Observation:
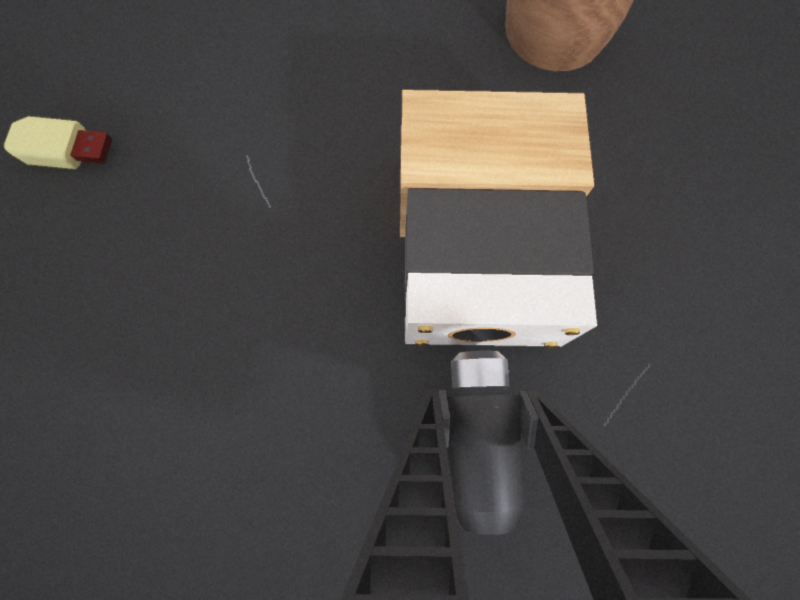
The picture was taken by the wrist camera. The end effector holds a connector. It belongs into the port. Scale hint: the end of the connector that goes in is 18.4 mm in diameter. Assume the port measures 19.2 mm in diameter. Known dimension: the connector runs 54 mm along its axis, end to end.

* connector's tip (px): [478, 352]
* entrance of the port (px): [481, 335]
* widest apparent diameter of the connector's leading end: 39 px
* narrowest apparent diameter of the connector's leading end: 4 px
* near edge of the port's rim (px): [481, 328]
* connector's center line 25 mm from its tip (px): [482, 430]
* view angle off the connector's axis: 84°
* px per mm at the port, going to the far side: 0.6
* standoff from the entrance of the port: 5 mm
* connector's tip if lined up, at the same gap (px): [482, 350]
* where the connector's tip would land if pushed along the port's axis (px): [478, 337]
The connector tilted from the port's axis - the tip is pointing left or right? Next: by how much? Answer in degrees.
1° left
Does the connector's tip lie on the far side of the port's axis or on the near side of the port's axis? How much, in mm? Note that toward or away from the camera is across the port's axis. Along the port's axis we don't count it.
3 mm to the far side
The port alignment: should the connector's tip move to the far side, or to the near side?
near side
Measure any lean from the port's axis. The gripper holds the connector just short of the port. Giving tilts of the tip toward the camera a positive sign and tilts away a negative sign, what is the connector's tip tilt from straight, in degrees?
+4°
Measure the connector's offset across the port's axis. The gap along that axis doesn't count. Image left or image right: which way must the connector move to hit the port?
Image right
